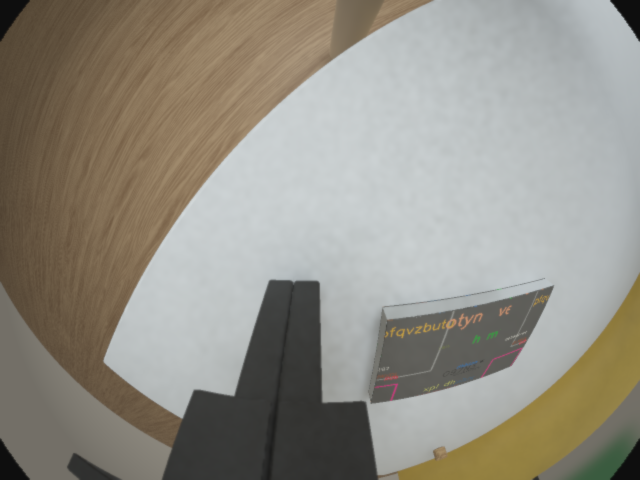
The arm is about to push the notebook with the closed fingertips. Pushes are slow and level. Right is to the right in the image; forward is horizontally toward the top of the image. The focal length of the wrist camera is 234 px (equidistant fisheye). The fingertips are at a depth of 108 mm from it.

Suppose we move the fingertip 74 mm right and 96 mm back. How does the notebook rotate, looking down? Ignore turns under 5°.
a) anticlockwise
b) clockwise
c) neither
a

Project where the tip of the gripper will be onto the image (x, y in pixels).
(401, 388)
